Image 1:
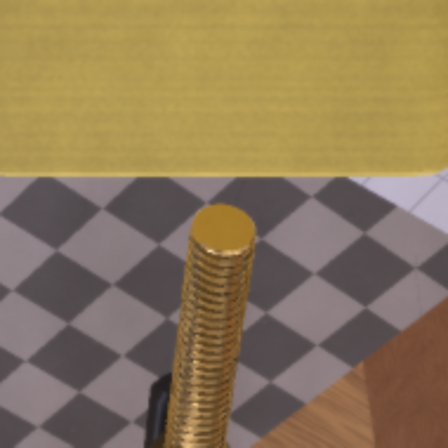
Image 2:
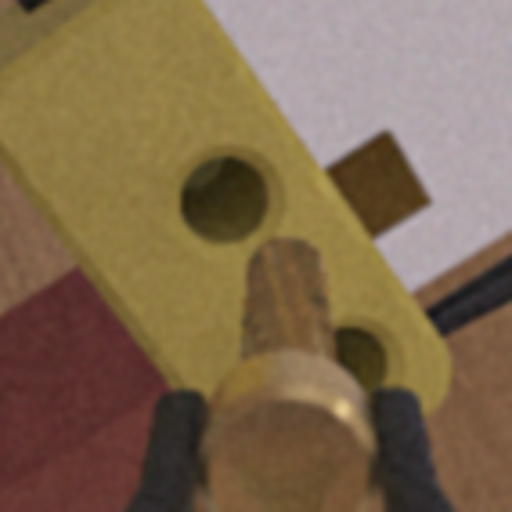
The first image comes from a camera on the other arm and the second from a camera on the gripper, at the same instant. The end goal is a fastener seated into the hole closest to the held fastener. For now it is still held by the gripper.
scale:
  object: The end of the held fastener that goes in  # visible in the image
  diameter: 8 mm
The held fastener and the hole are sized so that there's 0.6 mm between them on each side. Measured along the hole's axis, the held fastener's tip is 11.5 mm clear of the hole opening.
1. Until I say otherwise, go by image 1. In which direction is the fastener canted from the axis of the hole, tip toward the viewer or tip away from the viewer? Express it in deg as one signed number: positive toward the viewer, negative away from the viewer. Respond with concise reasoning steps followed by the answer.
Tip at (223, 227)
30 mm back along its center line: (199, 410)
If it were straight, that would be at (223, 447)
The difference has a component of 33.0 px away from the viewer
At about 6.33 px/mm, that's 33.0 / 6.33 = 5.2 mm
Its back end leans asin(5.2 / 30) = 10° that way, so its tip points toward the viewer
So: 10

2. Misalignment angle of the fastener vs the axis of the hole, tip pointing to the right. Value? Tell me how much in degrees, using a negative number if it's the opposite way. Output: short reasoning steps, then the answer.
Tip at (223, 227)
30 mm back along its center line: (199, 410)
If it were straight, that would be at (223, 447)
The difference has a component of 23.4 px to the left
At about 8.0 px/mm, that's 23.4 / 8.0 = 2.9 mm
Its back end leans asin(2.9 / 30) = 6° that way, so its tip points to the right
So: 6

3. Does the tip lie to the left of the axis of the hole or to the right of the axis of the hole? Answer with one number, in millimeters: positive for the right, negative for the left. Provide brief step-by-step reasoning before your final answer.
Tip at (223, 227), hole at (173, 134)
Gap along the axis ≈ 11.5 mm
Pushed straight in, it lands at (223, 137)
Its miss has a component of 50.0 px to the right
Scale that way ≈ 8.63 px/mm
Offset = 50.0 / 8.63 = 5.8 mm
So: 5.8

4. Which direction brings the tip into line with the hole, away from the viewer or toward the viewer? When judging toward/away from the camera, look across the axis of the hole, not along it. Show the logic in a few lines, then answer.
Image 1: tip at (223, 227), hole at (173, 134)
Image 2: tip at (286, 274), hole at (227, 204)
Let g be the gap along the axis, d the offset away from image 1's camera, and s the offset to the right in image 1
s ≈ 5.8 mm
In image 1 it looks 10.4 mm out along the axis: 0.87 g - 0.5 d + 0.01 s = 10.4
In image 2 it looks 0.5 mm across the axis (right is positive): -1.0 d - 0.03 s = 0.5
Solving: g = 11.5 mm, d = -0.7 mm
So: Away
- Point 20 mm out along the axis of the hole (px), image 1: (175, 288)
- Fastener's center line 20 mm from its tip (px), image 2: (287, 341)
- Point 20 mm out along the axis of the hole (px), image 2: (264, 253)
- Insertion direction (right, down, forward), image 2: [-0.22, -0.18, 0.96]
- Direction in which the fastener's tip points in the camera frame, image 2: [-0.02, -0.20, 0.98]
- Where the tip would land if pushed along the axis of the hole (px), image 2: (264, 244)

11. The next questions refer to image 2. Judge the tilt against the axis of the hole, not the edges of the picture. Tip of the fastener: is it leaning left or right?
Right.

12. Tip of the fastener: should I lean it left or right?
Left.
